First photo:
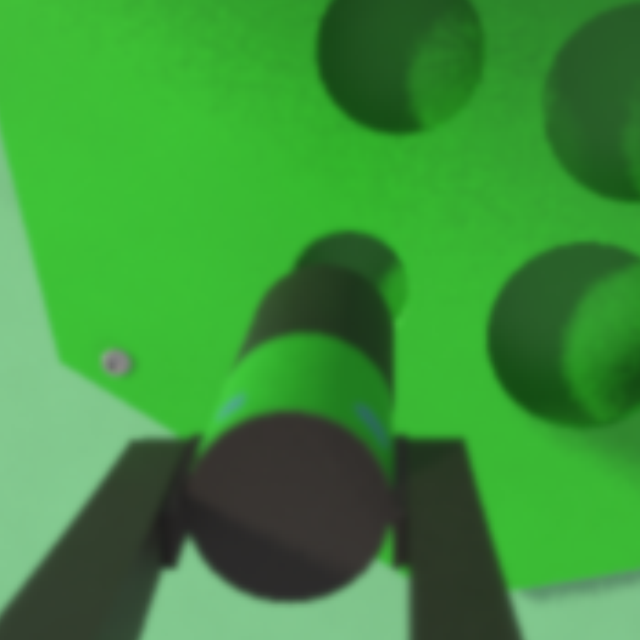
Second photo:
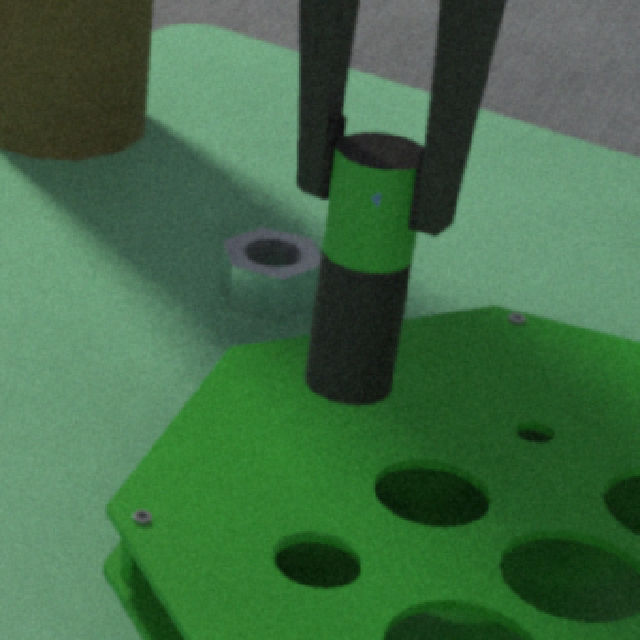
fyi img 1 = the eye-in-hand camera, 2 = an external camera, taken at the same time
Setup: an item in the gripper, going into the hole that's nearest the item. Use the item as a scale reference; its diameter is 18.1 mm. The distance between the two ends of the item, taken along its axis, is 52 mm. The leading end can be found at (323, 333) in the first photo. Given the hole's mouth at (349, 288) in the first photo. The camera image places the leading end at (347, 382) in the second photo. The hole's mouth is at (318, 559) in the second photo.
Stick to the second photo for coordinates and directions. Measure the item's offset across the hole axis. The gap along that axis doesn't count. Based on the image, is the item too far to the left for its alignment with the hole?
No

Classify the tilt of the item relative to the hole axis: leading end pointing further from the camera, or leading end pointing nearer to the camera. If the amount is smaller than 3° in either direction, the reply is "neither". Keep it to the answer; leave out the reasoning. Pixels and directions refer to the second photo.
neither

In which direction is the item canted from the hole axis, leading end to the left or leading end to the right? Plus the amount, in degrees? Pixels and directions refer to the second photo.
1.2° left

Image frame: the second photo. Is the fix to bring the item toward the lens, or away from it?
Toward the lens, 6.6 mm.
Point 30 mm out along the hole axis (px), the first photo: (340, 353)
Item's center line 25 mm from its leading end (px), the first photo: (310, 400)
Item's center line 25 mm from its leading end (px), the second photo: (364, 275)
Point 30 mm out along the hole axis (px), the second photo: (333, 442)
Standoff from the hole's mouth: 40.9 mm
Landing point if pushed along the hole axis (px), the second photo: (327, 541)
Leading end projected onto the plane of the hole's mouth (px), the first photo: (339, 248)

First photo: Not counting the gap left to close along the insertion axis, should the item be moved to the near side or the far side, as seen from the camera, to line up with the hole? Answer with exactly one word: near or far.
far
